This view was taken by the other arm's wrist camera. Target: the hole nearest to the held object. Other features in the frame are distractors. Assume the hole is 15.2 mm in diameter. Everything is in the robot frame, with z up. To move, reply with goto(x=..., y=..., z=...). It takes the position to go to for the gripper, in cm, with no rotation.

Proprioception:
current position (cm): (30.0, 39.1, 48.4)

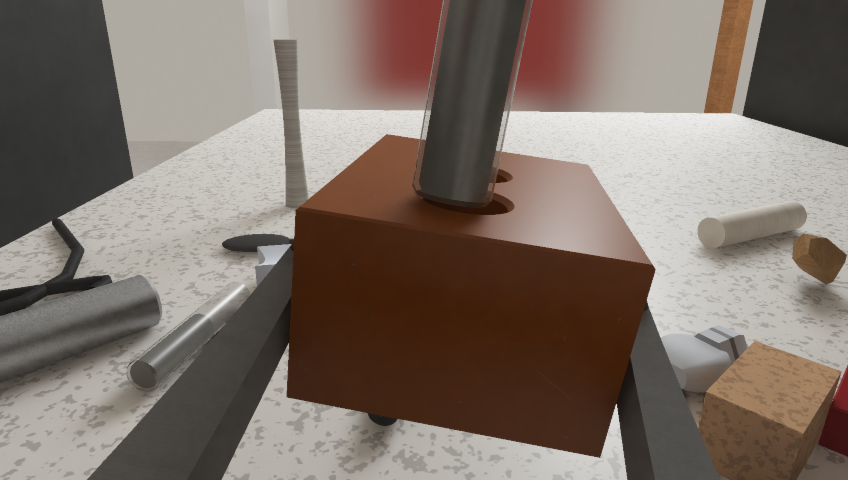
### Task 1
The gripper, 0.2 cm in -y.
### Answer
goto(x=30.0, y=38.9, z=48.4)
